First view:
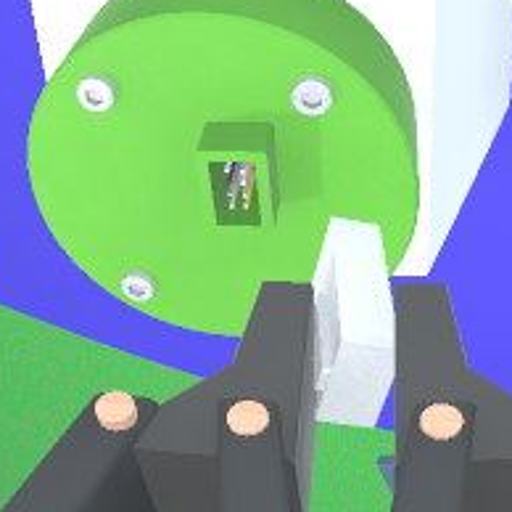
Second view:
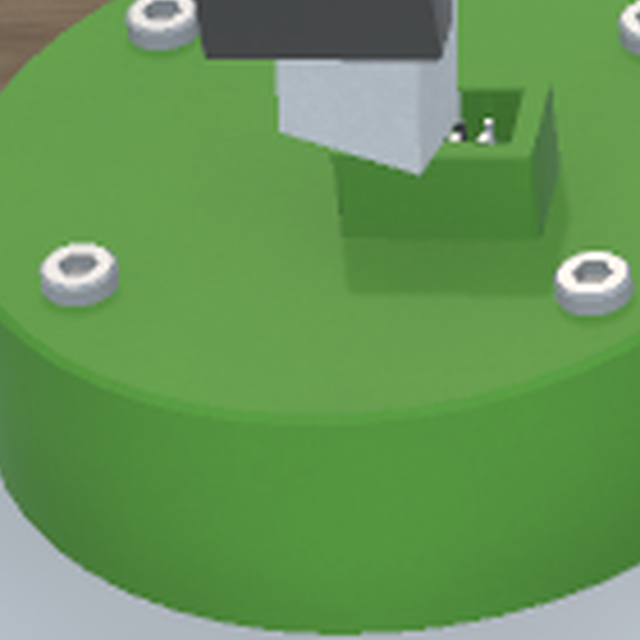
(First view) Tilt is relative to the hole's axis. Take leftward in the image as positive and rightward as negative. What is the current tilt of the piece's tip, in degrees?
5°
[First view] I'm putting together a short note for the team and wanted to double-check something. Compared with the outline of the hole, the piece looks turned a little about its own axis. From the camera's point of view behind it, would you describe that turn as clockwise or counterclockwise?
Clockwise
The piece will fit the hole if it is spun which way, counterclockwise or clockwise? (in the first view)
counterclockwise
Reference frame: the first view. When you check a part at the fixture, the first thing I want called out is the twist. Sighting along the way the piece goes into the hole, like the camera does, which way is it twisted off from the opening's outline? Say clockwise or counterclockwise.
clockwise
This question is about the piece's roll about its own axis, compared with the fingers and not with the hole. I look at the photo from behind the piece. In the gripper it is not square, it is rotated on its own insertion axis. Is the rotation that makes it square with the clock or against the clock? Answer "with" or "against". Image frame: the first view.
against
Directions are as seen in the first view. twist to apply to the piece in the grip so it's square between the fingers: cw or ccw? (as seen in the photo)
ccw
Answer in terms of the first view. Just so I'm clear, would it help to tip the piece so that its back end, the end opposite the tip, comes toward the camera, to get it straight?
No
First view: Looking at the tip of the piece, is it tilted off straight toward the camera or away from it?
Away
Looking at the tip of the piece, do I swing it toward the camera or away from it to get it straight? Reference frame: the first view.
Toward
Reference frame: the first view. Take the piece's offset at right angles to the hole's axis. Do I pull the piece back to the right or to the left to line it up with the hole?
left
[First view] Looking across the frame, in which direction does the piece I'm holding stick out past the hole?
To the right.
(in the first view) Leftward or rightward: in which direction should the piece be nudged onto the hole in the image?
Leftward
